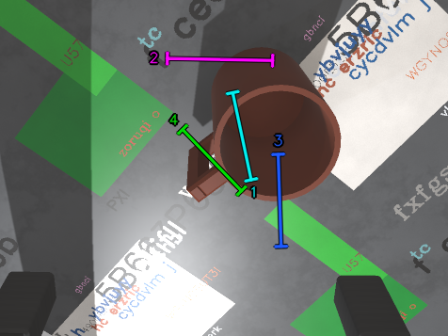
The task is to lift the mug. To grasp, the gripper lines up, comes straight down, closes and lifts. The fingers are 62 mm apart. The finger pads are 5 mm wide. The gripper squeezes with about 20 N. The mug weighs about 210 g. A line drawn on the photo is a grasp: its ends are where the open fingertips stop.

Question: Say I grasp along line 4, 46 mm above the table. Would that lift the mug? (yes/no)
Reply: yes
